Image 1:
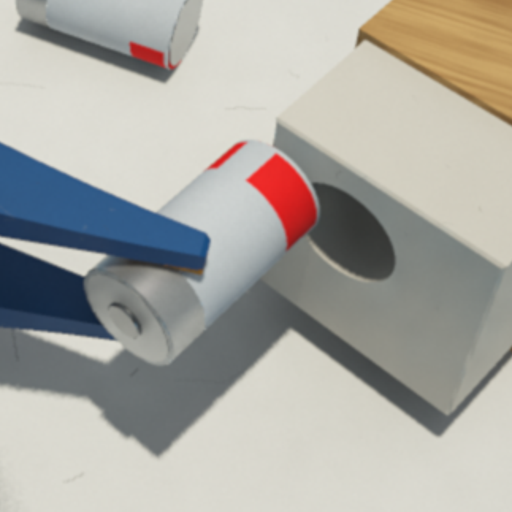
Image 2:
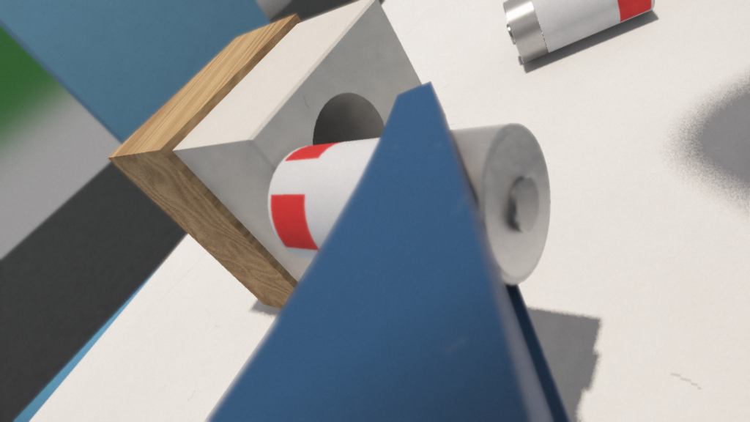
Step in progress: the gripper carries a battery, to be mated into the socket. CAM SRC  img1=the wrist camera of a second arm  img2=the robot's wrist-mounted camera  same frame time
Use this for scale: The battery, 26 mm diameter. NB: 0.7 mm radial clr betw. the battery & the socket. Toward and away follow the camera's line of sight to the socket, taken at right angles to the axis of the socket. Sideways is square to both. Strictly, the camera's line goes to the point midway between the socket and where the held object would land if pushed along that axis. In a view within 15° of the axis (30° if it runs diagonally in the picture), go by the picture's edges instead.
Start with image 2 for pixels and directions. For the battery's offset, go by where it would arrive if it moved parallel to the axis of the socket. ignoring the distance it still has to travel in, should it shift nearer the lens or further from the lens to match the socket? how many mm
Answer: further from the lens, 14.6 mm
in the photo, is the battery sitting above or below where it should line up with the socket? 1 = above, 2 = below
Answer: 2
